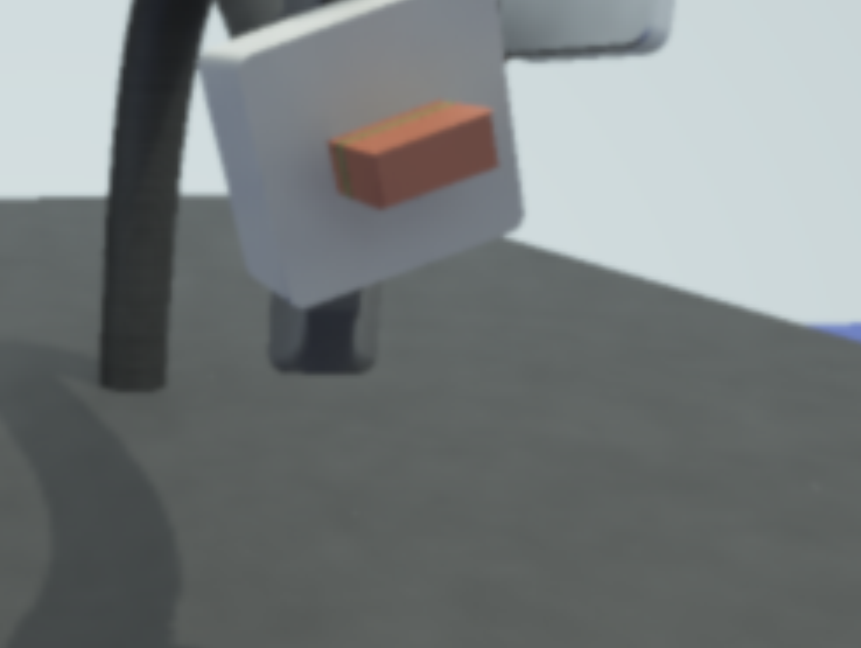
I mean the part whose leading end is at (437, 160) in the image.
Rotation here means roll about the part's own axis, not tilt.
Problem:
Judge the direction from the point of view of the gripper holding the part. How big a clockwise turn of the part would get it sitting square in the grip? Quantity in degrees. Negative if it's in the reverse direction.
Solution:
-18.6
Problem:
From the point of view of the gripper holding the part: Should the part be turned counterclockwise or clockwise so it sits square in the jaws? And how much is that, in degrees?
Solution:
18.6° counterclockwise
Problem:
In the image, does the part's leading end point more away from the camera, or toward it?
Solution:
toward
